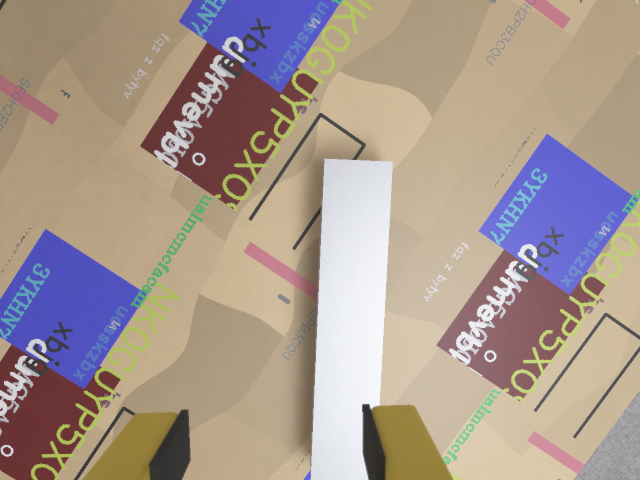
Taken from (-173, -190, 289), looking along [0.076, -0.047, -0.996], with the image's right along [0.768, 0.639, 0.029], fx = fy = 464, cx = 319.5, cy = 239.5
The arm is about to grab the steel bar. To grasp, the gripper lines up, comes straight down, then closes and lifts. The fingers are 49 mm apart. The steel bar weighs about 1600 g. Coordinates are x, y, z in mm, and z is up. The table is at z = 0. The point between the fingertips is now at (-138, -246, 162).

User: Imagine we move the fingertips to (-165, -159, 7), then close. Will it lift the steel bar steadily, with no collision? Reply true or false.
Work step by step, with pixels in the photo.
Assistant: Open fingertips: (309, 168) and (390, 167)
Their height above the table: 7 mm
Way in: clear.
The fingers overlap it by 21 mm from their tips.
Width at the pads: 38 mm
Once gripped, the pads press on it head-on.
Weight: about 1600 g
Center of mass: (348, 321), 93 mm horizontally from the middle of where it's gripped
That's more twist than the pads can resist.
Answer: false
